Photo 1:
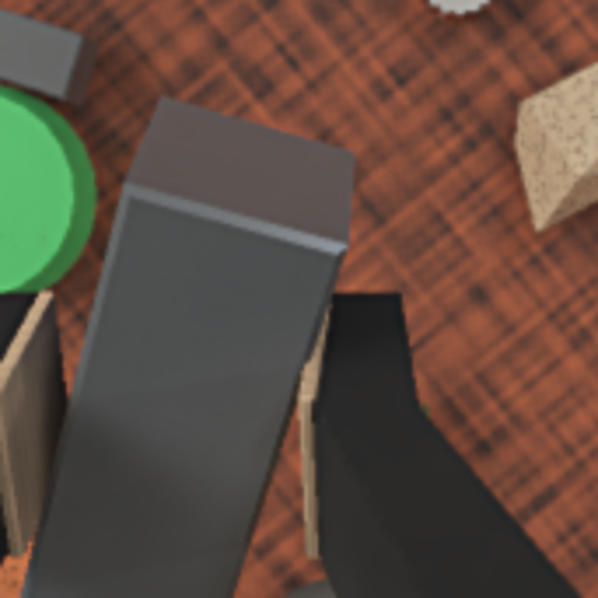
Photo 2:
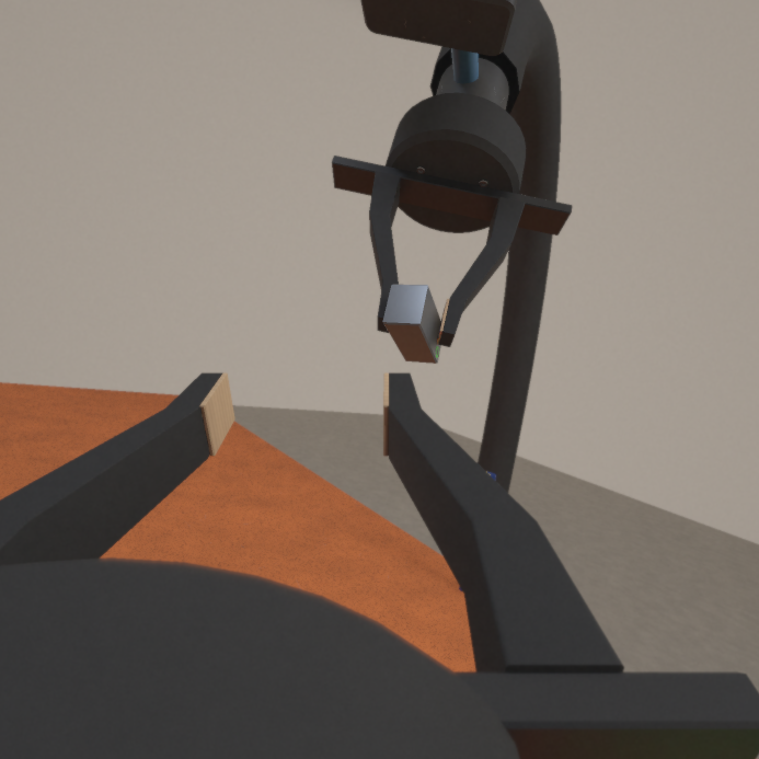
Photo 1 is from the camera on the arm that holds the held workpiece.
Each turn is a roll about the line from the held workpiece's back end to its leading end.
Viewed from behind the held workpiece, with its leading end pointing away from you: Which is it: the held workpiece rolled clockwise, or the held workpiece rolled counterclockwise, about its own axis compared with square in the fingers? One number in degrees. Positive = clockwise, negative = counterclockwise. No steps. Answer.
+18
